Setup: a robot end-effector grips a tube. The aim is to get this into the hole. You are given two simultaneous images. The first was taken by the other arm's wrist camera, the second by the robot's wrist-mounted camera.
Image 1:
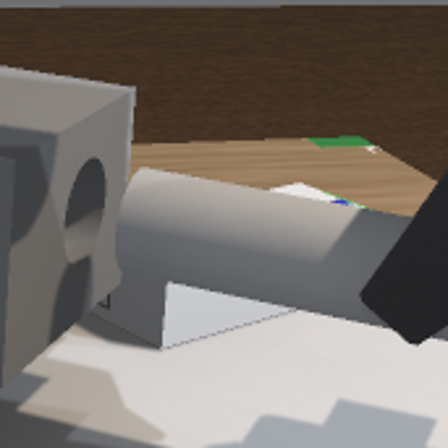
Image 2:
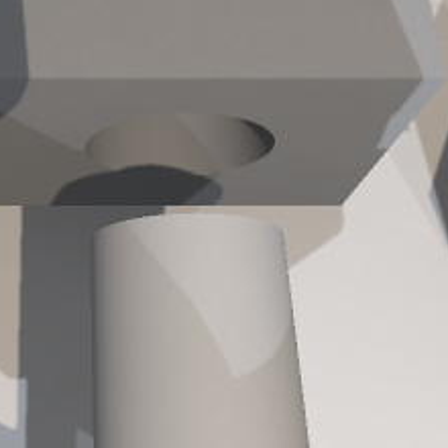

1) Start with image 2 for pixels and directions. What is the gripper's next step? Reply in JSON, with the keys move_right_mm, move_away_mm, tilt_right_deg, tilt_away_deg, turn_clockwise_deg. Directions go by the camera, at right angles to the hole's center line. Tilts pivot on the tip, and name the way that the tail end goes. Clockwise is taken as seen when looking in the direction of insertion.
{"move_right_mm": 0.0, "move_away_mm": 0.1, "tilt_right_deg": 0, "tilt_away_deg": 0, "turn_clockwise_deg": 0}
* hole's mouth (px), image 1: x=85, y=211
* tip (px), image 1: x=134, y=220
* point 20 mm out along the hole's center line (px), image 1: x=183, y=230
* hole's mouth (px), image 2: x=179, y=147
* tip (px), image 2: x=186, y=240
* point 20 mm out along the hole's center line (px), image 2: x=192, y=339
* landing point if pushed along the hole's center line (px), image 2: x=179, y=147
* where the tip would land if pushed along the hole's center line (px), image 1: x=85, y=210
